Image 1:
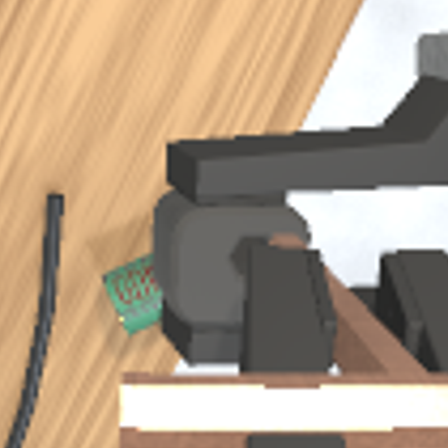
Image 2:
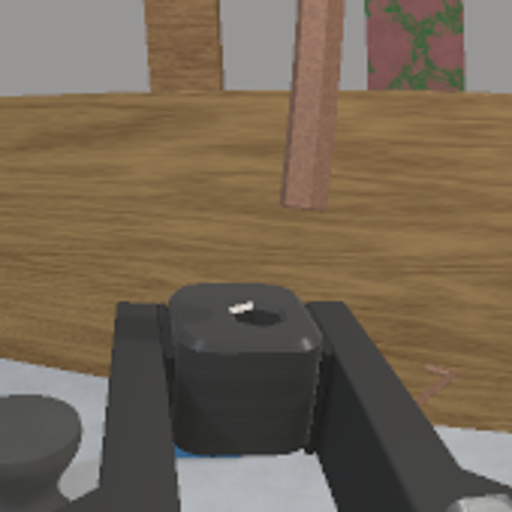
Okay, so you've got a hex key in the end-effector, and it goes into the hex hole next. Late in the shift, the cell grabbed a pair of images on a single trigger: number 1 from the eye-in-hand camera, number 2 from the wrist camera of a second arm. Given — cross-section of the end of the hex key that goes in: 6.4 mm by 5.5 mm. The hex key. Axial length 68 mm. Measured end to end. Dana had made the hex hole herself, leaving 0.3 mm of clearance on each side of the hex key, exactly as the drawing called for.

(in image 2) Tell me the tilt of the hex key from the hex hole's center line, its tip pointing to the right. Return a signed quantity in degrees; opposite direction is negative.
-3
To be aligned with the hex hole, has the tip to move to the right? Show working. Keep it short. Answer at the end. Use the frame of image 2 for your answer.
Tip at [302, 208], hex hole at [258, 314]
Gap along the axis ≈ 14.3 mm
Pushed straight in, it lands at [293, 313]
Its miss has a component of 34.3 px to the right
Scale that way ≈ 7.5 px/mm
Offset = 34.3 / 7.5 = 4.6 mm
Final answer: no
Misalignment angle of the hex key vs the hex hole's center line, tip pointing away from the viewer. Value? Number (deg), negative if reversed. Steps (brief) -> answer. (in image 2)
If it were straight, the hex key would be seen about 76° from end-on
It's seen about 86° from end-on
Its rear end leans 86 - 76 = 10° away from the viewer, so its tip points toward the viewer
Final answer: -10
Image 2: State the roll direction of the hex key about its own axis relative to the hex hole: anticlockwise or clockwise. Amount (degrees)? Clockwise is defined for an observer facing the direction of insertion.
0°
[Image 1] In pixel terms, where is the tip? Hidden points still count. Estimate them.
[284, 253]
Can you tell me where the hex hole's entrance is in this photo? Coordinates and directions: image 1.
[253, 257]
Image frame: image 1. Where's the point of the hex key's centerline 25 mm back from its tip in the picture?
[318, 296]
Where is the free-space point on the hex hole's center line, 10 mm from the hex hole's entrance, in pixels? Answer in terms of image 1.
[272, 276]
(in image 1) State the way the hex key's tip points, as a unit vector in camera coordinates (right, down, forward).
[-0.02, -0.07, 1.00]
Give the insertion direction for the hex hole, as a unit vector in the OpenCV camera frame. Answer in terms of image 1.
[-0.18, -0.16, 0.97]
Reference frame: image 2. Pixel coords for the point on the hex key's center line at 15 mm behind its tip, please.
[314, 90]
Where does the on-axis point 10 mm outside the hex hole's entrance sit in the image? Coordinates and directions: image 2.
[264, 241]
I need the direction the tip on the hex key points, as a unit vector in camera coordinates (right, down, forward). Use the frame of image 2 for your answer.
[-0.09, 0.99, 0.10]
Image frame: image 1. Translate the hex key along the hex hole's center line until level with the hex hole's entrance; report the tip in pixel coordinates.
[254, 227]
